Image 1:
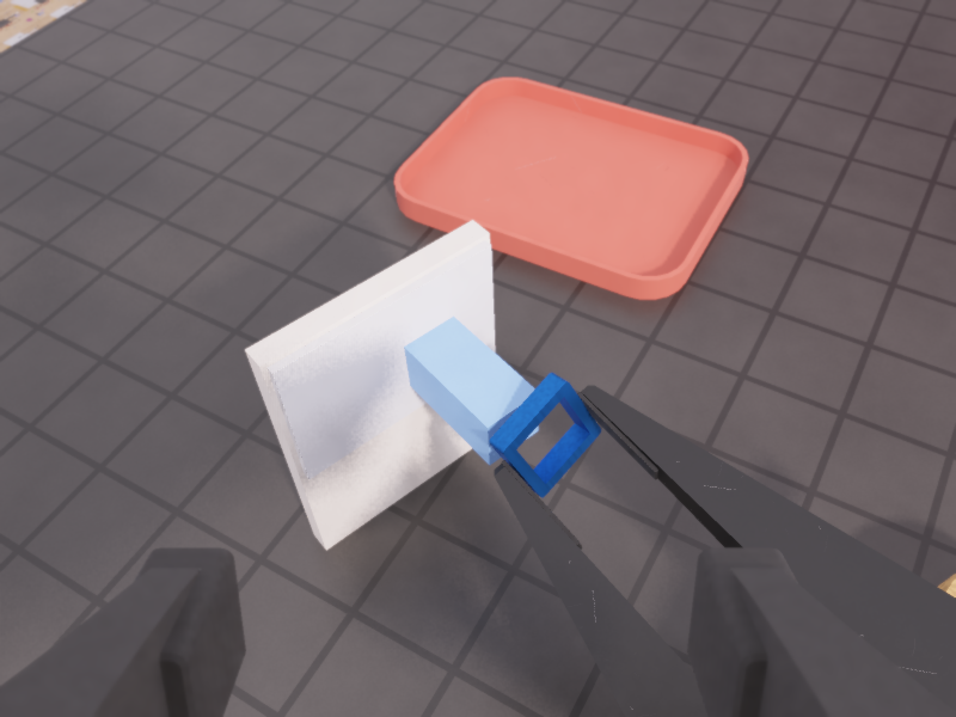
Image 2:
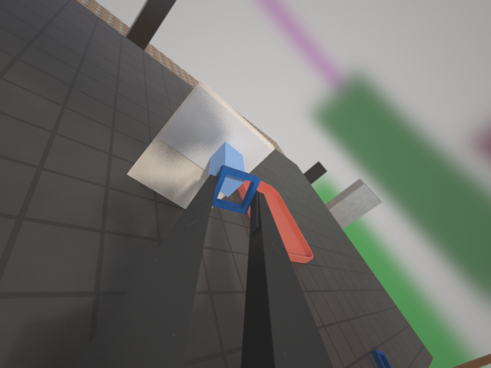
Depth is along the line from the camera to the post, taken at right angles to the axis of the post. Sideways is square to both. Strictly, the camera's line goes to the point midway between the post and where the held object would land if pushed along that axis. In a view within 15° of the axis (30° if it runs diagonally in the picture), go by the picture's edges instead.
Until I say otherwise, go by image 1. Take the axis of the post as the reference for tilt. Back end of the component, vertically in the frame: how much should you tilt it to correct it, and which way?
6.0°, down

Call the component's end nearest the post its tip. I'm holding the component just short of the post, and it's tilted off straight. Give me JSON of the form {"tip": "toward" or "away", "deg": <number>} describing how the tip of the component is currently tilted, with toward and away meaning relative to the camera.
{"tip": "away", "deg": 14.8}

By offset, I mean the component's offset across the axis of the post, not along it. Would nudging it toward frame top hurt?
Yes

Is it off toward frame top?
Yes

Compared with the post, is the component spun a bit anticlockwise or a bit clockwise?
anticlockwise

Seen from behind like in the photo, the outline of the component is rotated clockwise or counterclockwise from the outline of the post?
counterclockwise

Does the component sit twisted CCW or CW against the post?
It sits twisted 19.0° CCW.
